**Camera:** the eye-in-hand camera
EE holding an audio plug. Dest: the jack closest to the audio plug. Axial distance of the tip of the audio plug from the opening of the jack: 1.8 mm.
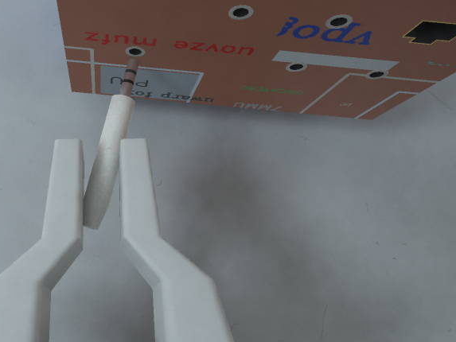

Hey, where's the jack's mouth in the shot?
[135, 51]
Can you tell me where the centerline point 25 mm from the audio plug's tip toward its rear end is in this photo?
[114, 133]
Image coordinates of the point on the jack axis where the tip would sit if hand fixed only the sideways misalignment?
[134, 56]
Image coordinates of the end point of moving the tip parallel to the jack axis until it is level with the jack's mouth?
[134, 55]
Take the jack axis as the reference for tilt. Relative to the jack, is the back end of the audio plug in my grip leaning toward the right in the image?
No
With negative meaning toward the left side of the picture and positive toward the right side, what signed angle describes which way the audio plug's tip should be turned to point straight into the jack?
-9°
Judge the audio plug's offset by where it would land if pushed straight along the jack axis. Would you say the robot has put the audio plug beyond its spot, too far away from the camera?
Yes
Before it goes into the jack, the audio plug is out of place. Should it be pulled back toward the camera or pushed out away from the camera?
Pulled back
